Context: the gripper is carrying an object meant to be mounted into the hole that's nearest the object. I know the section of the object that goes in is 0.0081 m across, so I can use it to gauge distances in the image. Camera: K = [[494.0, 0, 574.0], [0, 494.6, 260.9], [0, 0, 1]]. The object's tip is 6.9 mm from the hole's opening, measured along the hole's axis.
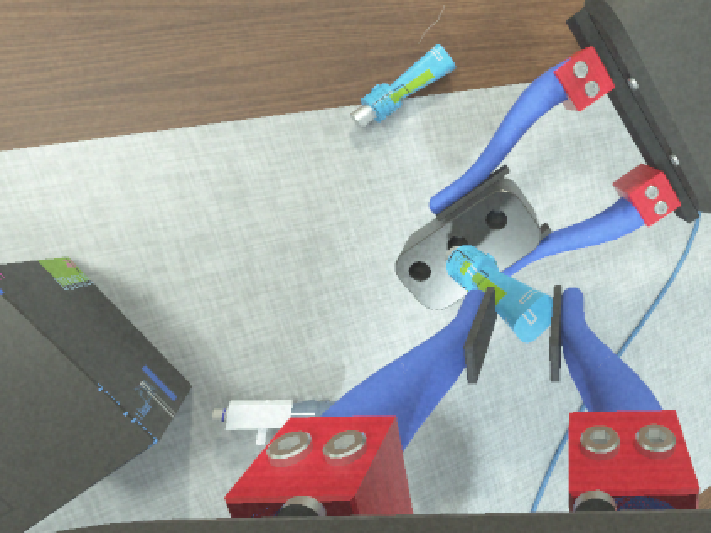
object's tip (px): [455, 256]
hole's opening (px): [458, 246]
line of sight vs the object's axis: 29°
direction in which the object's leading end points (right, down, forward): [-0.57, -0.31, 0.76]
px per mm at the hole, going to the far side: 2.5
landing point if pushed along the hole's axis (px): [456, 250]
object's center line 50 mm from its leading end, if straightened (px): [442, 318]

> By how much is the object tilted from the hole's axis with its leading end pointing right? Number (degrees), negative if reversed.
-26

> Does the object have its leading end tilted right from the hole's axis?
no

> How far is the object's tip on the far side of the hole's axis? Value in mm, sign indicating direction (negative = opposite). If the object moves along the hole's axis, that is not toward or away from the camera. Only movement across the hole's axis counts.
1.8

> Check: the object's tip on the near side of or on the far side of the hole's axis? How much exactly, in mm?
far side, 1.8 mm
